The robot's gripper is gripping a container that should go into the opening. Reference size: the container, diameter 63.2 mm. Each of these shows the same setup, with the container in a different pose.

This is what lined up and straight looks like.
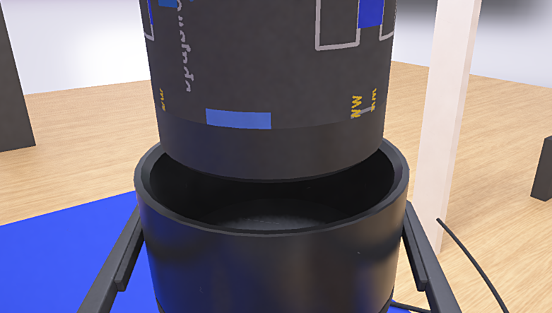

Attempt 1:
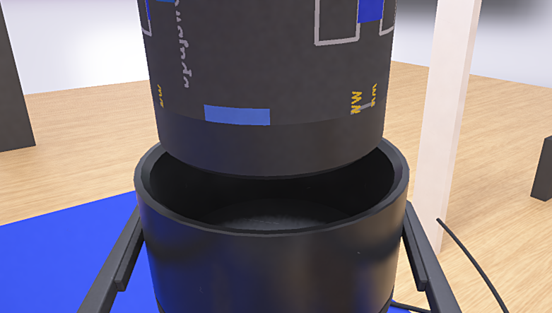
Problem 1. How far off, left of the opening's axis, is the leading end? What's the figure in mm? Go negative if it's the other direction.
0.1
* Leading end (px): (272, 130)

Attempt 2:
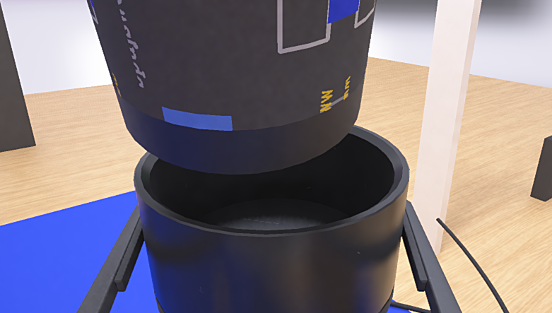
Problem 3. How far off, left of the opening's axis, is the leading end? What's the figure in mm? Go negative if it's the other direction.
7.7
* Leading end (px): (244, 100)

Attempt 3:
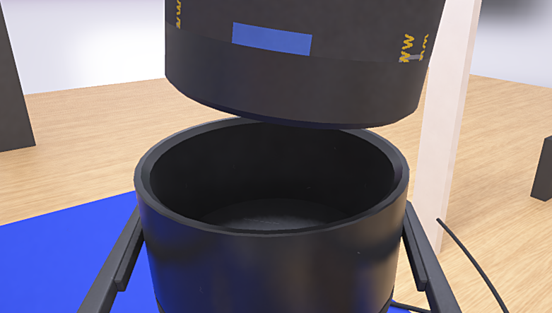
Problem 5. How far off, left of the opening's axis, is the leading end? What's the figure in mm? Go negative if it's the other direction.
-5.4
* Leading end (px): (291, 88)

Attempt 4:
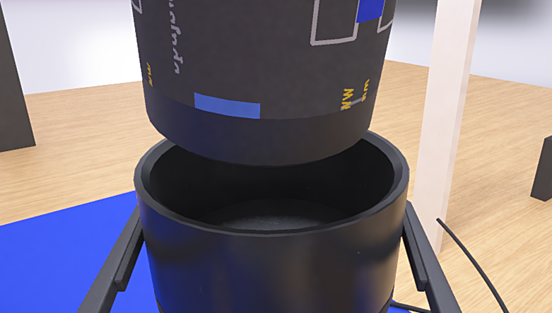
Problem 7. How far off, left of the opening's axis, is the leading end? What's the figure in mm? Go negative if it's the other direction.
3.1
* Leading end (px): (261, 107)

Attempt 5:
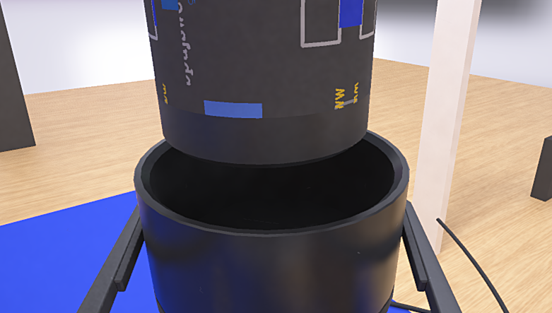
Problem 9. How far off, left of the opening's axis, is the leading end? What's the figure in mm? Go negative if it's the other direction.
1.9
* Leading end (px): (266, 127)

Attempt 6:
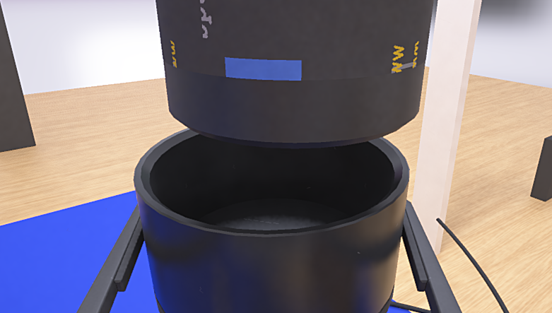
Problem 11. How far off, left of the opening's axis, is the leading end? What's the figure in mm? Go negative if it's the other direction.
-5.9
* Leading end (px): (293, 106)

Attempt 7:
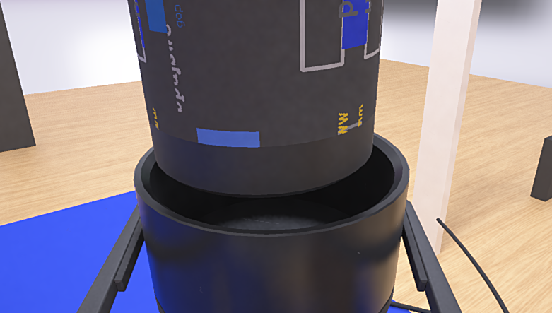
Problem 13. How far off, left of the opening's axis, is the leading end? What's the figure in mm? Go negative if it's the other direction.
2.3
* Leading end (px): (265, 147)
